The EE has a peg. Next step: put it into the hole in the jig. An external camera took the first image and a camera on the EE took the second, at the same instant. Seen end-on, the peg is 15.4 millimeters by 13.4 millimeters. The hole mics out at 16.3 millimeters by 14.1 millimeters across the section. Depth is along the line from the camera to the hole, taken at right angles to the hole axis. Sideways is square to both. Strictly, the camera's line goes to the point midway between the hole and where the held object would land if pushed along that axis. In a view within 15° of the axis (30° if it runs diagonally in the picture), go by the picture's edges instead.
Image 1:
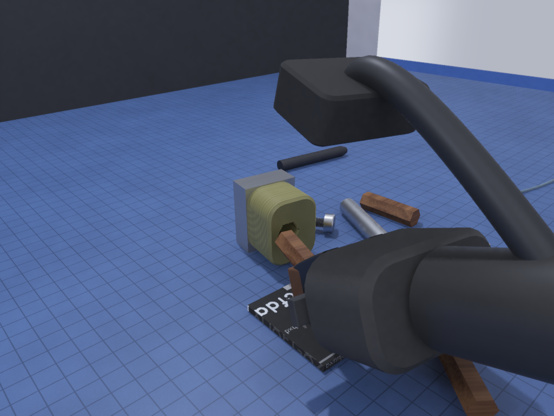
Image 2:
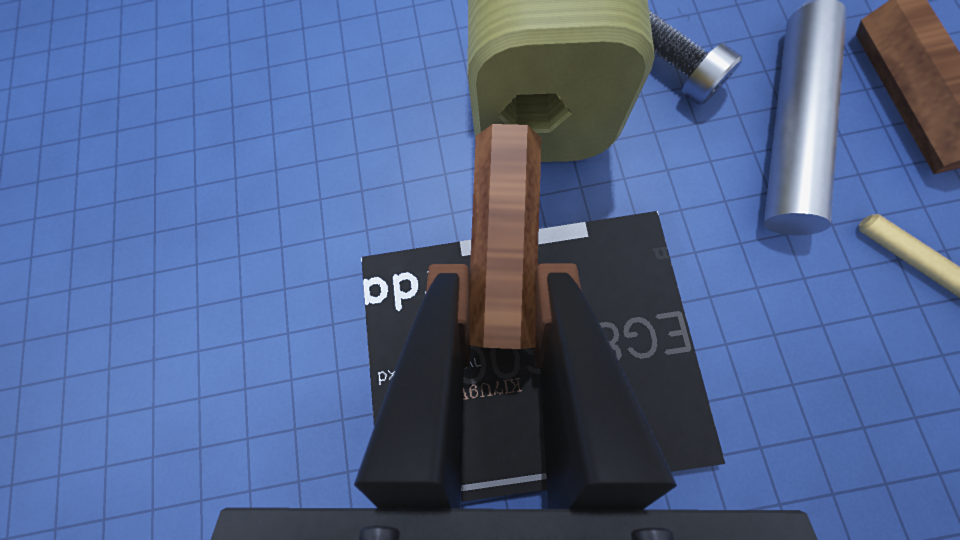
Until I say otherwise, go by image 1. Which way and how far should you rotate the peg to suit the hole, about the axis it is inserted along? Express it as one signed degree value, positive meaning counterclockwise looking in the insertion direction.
+2°
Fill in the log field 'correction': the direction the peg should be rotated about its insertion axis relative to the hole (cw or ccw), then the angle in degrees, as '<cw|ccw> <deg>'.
ccw 2
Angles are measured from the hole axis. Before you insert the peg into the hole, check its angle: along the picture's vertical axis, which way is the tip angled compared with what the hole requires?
Up
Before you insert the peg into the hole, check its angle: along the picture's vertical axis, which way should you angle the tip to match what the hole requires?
Down
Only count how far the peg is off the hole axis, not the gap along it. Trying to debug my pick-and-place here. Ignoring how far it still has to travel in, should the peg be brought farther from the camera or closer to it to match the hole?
Farther
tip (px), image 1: (285, 239)
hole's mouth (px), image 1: (288, 233)
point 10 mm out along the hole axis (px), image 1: (296, 239)
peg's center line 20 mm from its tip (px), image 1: (300, 257)
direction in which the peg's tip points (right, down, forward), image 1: [-0.47, -0.51, 0.72]
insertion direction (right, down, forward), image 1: [-0.52, -0.37, 0.77]
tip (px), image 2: (508, 136)
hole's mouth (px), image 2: (534, 115)
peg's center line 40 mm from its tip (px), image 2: (502, 307)
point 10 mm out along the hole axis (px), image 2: (535, 152)
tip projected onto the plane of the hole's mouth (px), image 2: (508, 115)
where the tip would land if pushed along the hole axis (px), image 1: (280, 235)
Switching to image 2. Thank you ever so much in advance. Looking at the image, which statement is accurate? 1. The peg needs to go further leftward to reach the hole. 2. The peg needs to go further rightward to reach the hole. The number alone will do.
2
